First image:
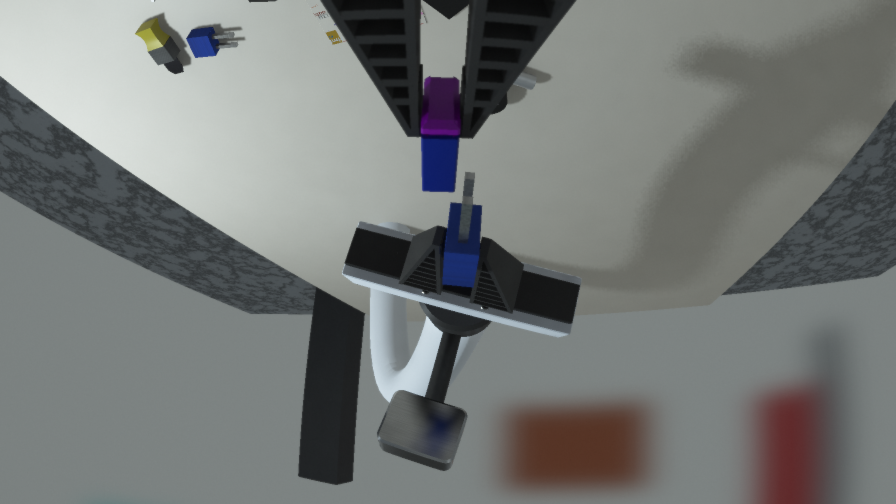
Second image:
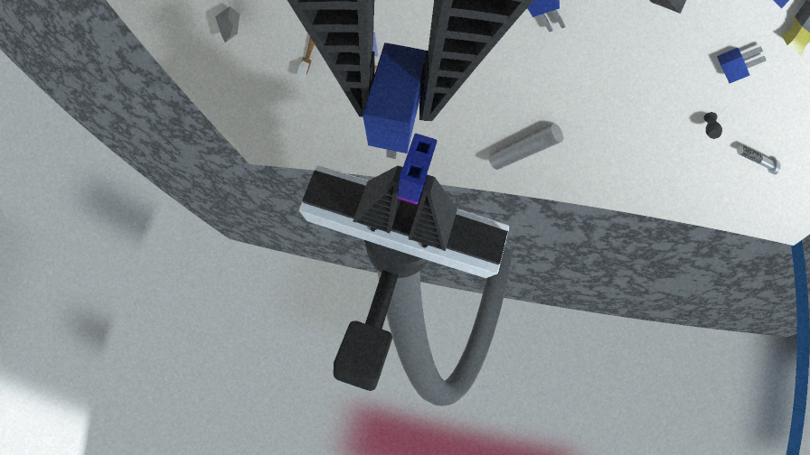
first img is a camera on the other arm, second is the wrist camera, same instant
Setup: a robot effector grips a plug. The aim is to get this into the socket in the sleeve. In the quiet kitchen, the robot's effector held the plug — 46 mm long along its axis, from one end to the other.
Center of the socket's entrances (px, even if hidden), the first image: (439, 164)
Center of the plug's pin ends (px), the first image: (468, 187)
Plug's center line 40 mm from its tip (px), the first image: (461, 253)
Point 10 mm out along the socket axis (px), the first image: (438, 184)
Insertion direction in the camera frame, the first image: [0.04, -0.49, -0.87]
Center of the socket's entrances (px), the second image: (418, 158)
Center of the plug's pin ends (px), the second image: (395, 139)
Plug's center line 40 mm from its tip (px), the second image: (396, 90)
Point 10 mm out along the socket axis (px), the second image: (421, 148)
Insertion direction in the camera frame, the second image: [-0.06, 0.23, 0.97]
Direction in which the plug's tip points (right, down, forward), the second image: [-0.03, 0.14, 0.99]
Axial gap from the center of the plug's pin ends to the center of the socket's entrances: 11.1 mm
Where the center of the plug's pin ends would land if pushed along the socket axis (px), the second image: (394, 151)
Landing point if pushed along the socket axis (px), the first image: (471, 166)

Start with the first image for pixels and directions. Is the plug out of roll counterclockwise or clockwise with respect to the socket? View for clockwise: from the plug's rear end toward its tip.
Counterclockwise

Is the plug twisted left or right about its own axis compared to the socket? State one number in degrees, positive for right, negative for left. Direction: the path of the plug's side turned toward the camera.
-5.4

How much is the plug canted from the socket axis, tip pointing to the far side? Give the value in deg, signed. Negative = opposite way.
5.7

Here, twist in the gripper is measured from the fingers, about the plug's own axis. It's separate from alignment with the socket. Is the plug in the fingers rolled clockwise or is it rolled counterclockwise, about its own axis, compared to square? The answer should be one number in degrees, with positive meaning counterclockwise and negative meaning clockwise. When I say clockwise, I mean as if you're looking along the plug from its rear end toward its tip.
-9.5

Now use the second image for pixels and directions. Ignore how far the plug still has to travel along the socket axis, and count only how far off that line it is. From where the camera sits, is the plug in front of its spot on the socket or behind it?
behind

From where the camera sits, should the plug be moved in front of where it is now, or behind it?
in front
